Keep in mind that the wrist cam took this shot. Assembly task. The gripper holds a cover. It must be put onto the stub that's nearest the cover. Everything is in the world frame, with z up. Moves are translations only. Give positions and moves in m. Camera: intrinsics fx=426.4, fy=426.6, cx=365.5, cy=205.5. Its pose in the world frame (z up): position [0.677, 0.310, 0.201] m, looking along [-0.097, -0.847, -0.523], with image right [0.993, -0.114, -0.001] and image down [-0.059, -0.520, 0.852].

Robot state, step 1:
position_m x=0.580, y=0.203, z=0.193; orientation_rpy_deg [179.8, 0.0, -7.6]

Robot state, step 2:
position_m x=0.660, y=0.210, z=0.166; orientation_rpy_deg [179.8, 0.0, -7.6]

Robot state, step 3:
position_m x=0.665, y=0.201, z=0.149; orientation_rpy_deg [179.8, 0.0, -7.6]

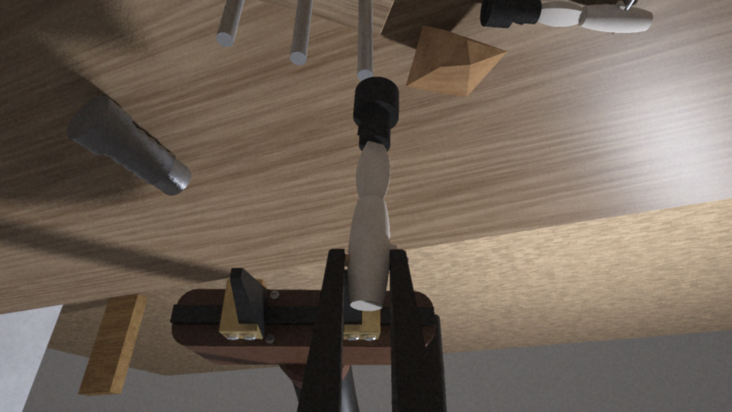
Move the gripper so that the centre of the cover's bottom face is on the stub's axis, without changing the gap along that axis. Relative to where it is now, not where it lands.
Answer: x=-0.004, y=0.000, z=0.000
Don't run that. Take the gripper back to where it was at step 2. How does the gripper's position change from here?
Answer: x=-0.005, y=0.009, z=0.017
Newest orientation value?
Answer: [179.8, 0.0, -7.6]
